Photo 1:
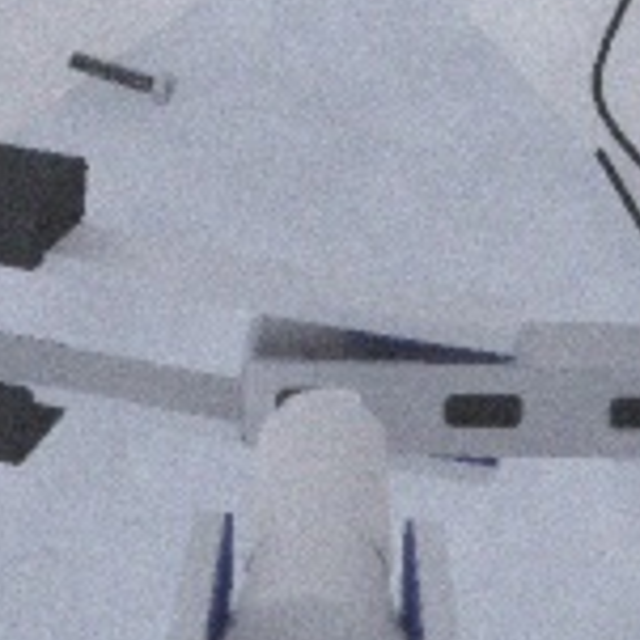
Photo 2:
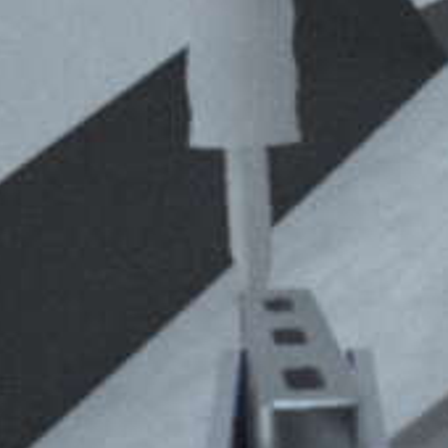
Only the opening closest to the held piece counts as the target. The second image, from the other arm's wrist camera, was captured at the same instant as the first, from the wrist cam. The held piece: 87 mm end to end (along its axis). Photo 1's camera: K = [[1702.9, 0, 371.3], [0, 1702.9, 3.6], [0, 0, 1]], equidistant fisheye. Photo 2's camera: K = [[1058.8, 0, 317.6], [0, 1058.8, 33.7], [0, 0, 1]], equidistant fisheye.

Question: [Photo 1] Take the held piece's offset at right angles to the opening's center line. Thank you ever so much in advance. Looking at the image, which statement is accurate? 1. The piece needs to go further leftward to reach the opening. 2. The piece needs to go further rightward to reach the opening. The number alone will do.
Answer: 1
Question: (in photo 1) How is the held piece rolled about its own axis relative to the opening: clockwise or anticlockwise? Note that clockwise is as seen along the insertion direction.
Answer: Anticlockwise
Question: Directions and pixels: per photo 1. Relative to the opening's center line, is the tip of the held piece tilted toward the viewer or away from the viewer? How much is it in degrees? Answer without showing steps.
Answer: Away, 2°
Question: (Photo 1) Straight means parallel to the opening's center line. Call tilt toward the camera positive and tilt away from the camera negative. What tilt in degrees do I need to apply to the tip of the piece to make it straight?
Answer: +2°
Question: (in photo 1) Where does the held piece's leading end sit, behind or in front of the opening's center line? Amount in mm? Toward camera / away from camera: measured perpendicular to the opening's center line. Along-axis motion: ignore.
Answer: In front, 7 mm
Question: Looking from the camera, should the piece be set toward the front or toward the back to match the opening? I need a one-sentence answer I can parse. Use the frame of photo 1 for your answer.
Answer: It should be set toward the back.
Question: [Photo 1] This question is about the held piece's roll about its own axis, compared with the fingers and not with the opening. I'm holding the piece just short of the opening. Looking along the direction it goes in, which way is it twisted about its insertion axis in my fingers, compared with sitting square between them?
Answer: Counterclockwise
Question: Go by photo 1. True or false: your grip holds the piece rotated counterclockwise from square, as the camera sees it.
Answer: True
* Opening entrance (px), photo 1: (315, 405)
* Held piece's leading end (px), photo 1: (323, 397)
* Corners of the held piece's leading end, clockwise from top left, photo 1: (300, 391), (343, 387), (345, 402), (302, 407)
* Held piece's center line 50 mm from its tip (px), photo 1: (318, 535)
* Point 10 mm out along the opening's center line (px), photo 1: (314, 430)
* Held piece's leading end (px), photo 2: (253, 286)
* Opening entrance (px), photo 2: (303, 378)
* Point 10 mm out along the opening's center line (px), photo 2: (302, 313)
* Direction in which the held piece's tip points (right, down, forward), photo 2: [0.05, 1.00, -0.03]
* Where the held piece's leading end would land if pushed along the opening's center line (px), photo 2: (255, 378)
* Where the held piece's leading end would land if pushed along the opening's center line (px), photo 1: (324, 364)
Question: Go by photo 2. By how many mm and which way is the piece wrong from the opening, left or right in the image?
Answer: 7 mm left
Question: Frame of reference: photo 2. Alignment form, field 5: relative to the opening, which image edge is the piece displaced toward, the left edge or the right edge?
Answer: Left edge
